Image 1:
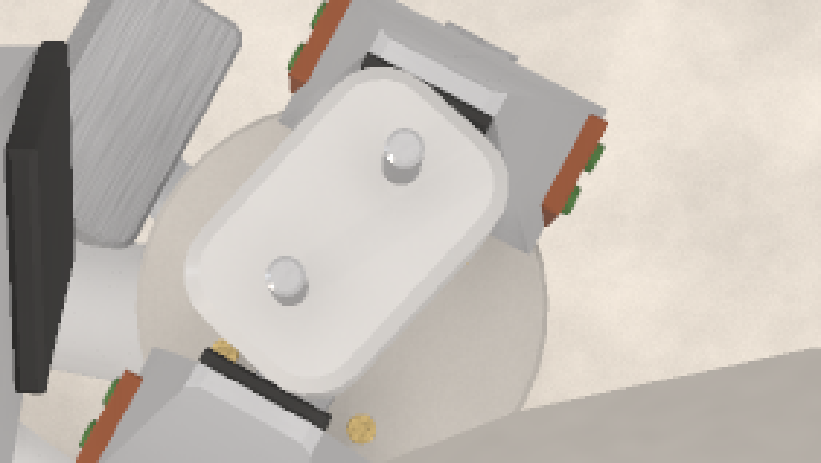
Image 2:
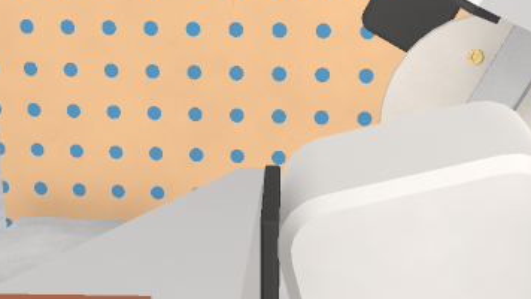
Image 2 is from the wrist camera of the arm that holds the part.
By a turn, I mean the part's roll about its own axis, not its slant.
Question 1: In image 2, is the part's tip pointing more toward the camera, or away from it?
away
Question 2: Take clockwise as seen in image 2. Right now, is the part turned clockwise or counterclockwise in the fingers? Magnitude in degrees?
14° counterclockwise
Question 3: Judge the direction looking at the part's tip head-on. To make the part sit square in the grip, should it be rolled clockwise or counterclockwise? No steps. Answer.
counterclockwise
